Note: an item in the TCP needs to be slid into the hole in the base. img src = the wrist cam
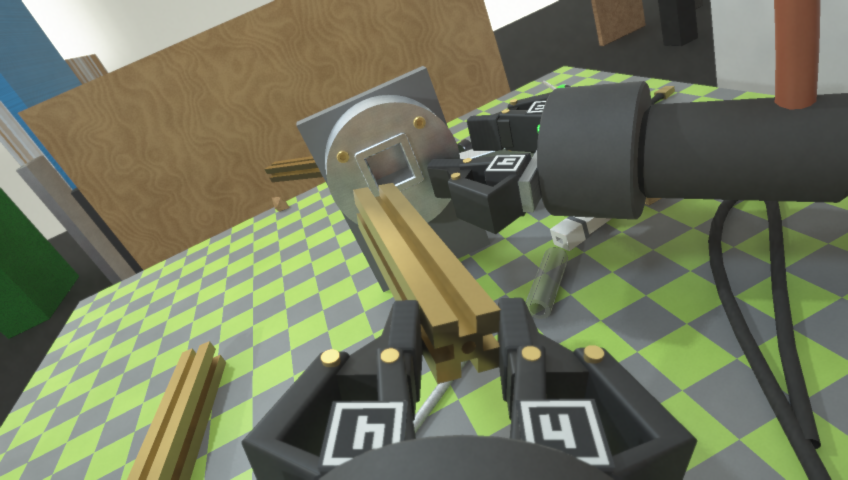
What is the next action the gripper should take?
Tilt the item's rear end 5.9° to the left, pivoting on its tip. Twist it 17.2° anticlockwise, as seen from its rear end. Move the item 14 mm to the right and 5 mm toward the viewer. Then guide it straight in.

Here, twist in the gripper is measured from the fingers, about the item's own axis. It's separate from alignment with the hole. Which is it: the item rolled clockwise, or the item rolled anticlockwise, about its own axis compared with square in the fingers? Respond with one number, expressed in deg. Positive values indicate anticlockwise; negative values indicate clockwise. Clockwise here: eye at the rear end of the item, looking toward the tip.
+1.3

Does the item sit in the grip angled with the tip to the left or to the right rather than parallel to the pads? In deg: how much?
20.0° left

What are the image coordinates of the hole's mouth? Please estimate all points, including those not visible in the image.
[390, 168]

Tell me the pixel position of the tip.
[375, 205]

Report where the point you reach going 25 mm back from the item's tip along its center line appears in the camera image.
[387, 223]

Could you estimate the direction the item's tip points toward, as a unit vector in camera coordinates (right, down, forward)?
[-0.30, -0.39, 0.87]

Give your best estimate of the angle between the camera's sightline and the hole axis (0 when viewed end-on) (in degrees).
19.2

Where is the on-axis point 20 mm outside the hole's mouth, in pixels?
[395, 179]

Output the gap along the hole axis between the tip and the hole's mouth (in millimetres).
30

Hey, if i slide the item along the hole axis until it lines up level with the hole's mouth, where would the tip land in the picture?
[369, 185]
